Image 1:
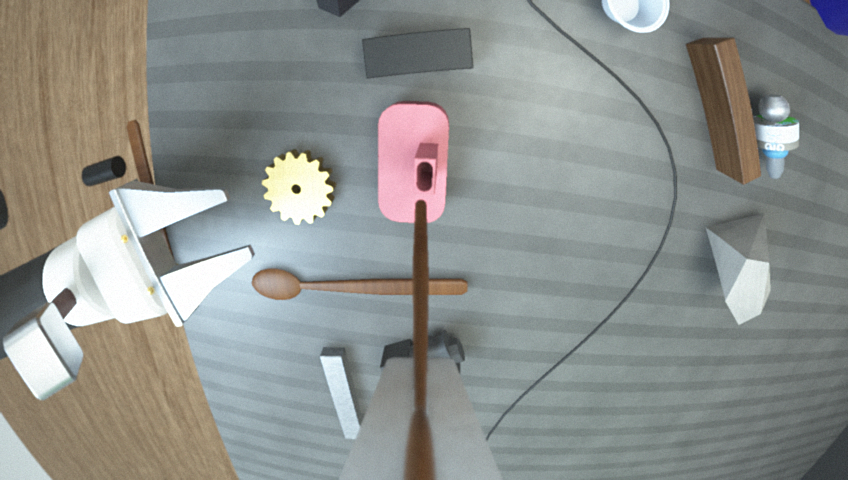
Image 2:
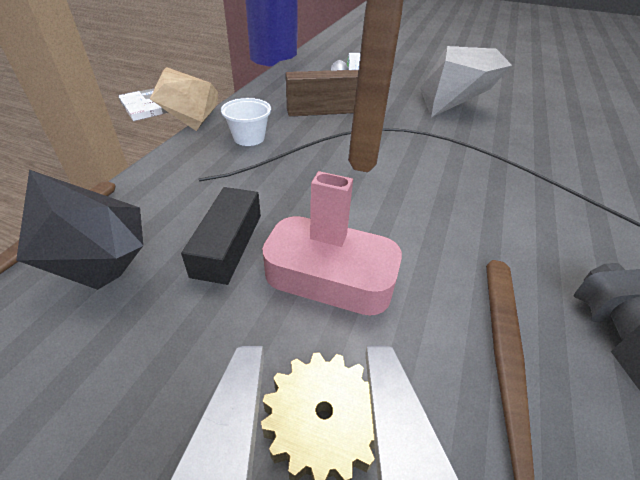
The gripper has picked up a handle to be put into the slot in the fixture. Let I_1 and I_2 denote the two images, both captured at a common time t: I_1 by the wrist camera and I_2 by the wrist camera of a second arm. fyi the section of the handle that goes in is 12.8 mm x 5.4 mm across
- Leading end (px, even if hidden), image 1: [421, 209]
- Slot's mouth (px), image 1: [424, 176]
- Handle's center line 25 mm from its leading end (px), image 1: [420, 231]
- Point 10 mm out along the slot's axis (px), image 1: [423, 182]
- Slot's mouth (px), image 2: [332, 180]
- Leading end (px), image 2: [361, 169]
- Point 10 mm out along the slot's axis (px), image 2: [333, 162]
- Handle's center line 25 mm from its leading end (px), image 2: [368, 115]
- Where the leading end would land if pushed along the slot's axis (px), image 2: [359, 186]
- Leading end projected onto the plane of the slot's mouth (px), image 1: [422, 202]
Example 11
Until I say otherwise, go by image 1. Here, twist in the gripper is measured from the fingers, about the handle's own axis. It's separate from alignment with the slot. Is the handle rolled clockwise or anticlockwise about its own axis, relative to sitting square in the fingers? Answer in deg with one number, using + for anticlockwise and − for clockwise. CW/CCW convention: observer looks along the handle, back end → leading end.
+1
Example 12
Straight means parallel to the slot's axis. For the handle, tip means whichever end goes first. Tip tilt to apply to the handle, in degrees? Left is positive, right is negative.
-4°
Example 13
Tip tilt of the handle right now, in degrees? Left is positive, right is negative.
+4°
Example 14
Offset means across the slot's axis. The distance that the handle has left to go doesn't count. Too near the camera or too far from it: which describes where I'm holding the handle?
Too far from it.
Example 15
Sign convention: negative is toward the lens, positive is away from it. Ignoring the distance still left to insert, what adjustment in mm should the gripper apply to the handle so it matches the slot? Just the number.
-13.1
